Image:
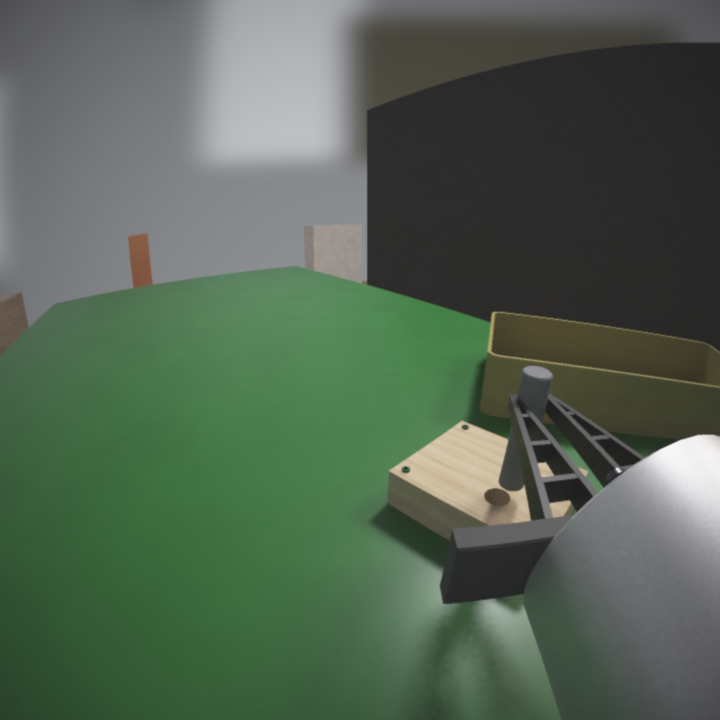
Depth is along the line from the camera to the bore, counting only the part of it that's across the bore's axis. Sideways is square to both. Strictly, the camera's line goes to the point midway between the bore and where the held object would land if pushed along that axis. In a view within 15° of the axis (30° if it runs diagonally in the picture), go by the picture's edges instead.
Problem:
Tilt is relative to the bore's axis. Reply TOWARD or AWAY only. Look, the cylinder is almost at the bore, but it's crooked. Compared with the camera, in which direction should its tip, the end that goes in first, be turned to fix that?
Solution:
TOWARD
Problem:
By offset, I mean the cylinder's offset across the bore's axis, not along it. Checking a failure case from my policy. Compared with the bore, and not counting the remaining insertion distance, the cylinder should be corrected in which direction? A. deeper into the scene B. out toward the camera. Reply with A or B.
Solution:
B
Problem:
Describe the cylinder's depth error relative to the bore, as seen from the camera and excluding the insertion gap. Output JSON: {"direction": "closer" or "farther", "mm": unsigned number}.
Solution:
{"direction": "farther", "mm": 2.4}
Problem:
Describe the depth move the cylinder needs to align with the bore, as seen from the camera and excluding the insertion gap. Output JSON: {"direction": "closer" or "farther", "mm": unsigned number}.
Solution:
{"direction": "closer", "mm": 2.4}
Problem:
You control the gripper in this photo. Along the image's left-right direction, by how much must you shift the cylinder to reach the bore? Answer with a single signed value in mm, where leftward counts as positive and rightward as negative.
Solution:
+4.3 mm
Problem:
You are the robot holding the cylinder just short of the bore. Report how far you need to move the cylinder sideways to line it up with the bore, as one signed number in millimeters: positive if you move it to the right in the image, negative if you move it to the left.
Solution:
-4.3 mm
